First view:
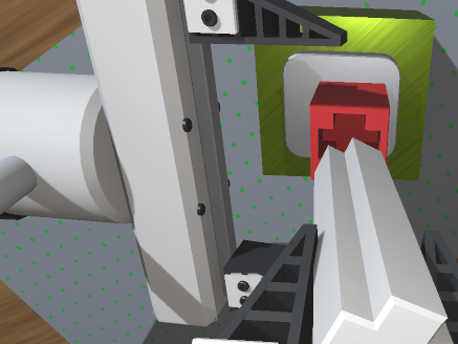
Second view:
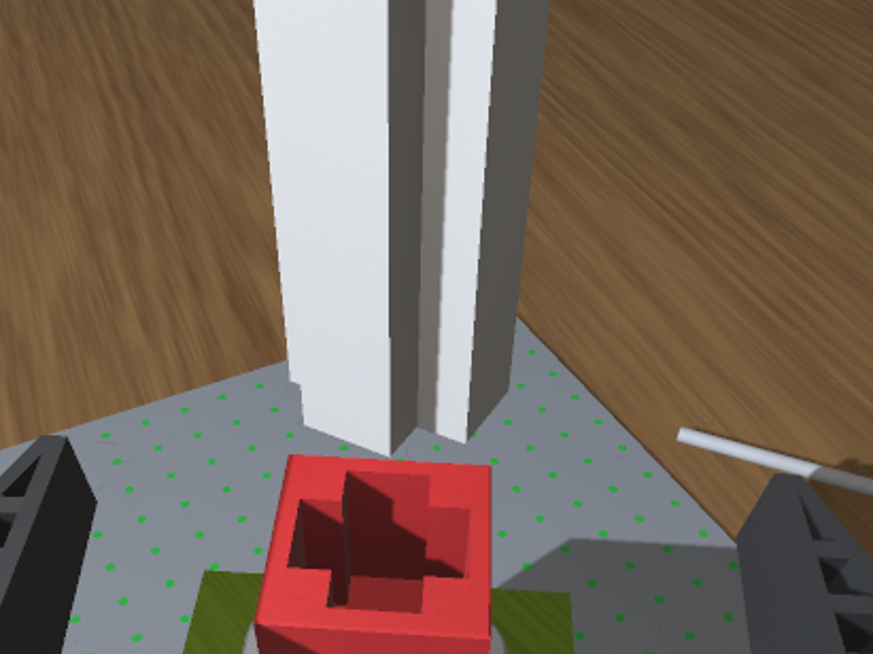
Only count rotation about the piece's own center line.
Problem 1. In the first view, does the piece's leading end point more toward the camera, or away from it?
away

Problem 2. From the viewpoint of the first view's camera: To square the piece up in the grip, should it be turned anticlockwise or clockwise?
anticlockwise

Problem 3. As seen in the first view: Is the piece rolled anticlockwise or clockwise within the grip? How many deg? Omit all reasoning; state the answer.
clockwise, 25.8 degrees

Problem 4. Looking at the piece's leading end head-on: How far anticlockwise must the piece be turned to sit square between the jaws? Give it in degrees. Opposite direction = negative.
-25.8

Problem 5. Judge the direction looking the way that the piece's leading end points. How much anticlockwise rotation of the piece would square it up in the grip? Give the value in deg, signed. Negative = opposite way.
25.8
